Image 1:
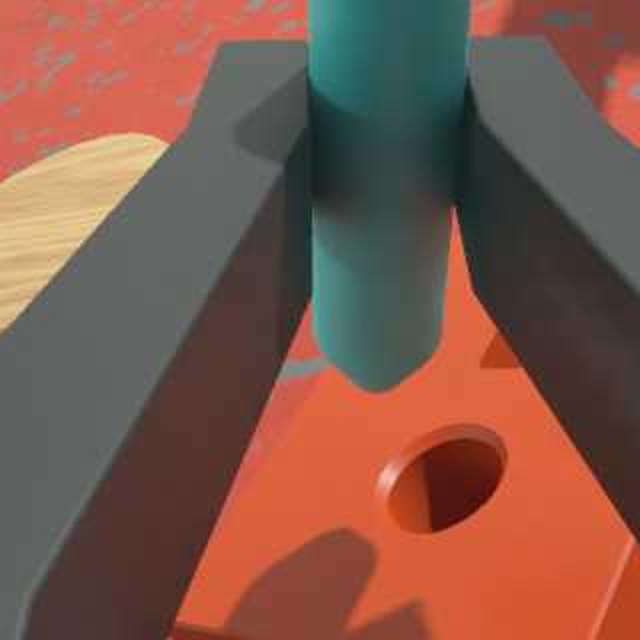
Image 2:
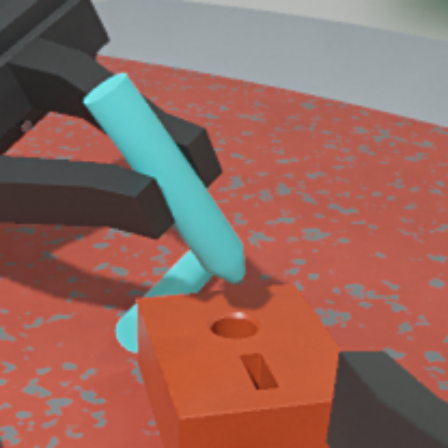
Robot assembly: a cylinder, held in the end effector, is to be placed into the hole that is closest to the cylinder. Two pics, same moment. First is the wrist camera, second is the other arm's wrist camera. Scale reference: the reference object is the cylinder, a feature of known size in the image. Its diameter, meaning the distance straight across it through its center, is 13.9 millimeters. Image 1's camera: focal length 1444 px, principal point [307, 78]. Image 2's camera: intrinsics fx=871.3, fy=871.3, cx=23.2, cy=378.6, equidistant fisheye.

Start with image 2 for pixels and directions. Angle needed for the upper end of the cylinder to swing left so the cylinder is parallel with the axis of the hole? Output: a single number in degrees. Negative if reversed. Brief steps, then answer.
Bottom at [236, 276]
50 mm back along its center line: [145, 143]
If it were straight, that would be at [239, 114]
The difference has a component of 93.6 px left
At about 3.61 px/mm, that's 93.6 / 3.61 = 25.9 mm
Its upper end leans asin(25.9 / 50) = 31° that way, so its bottom points right
Answer: -31
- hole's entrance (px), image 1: [439, 477]
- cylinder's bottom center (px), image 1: [375, 370]
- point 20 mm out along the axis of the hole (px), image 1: [363, 349]
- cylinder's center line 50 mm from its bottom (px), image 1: [388, 35]
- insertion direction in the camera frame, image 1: [0.45, 0.81, 0.38]
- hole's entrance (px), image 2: [234, 325]
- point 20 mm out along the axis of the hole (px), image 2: [236, 266]
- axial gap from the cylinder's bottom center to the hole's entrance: 16.7 mm
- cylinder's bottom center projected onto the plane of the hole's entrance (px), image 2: [235, 325]
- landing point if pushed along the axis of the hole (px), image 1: [438, 476]

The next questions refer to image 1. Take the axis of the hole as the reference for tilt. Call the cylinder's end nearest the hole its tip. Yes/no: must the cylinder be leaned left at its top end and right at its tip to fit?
yes

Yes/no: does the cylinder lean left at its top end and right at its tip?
no
